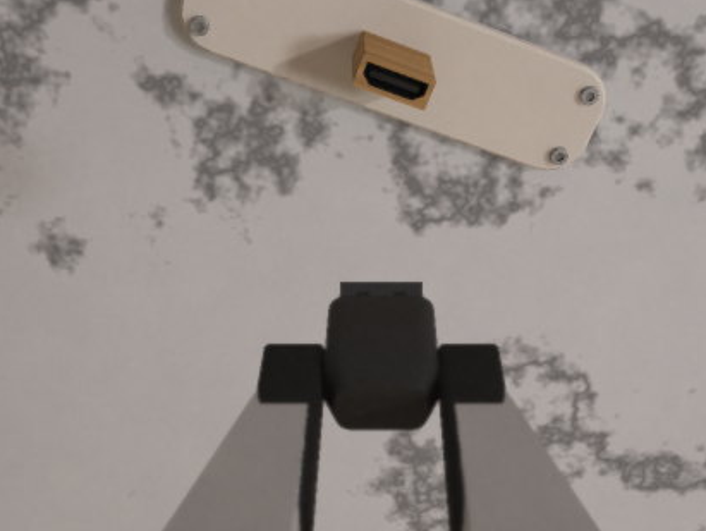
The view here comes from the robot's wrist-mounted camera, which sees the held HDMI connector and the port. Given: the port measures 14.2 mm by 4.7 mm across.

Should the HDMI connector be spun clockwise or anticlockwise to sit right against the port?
clockwise
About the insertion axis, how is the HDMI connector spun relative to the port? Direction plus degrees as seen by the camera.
CCW 21°
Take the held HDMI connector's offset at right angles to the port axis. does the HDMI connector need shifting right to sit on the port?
yes
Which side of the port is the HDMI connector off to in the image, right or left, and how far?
Left, 7 mm
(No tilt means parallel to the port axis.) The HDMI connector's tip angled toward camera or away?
away
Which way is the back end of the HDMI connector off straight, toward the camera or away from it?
Toward the camera, by 2°.
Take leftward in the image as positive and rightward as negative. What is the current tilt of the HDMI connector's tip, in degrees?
-2°
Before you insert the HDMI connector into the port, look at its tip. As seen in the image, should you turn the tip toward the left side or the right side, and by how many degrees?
The left side, 2 degrees
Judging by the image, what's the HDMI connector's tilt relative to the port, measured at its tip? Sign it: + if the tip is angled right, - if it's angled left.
2°
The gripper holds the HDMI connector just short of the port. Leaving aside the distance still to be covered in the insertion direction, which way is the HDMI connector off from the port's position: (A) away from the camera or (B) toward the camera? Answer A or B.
A
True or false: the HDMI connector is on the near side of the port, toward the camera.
False
